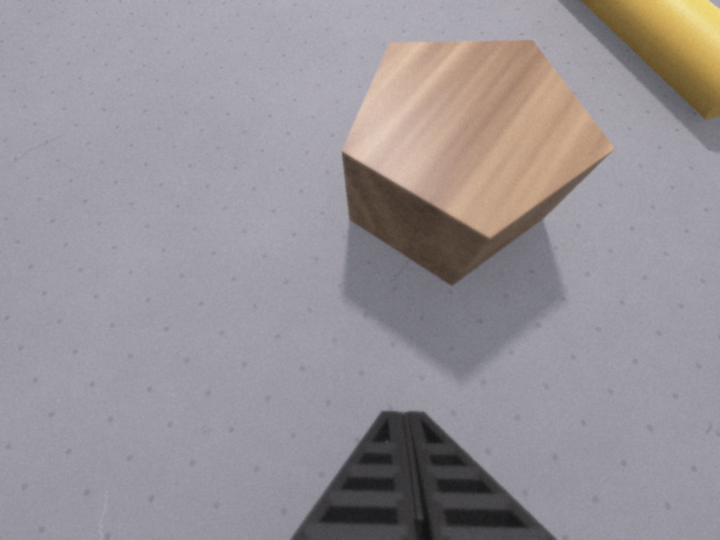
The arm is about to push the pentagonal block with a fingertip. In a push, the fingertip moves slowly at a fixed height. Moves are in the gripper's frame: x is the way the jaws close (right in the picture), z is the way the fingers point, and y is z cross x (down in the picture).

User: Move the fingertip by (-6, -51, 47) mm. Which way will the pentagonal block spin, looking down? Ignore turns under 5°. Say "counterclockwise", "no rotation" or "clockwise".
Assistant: clockwise

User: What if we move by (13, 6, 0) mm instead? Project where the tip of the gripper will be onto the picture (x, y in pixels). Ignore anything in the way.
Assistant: (452, 440)

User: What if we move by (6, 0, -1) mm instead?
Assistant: (427, 423)
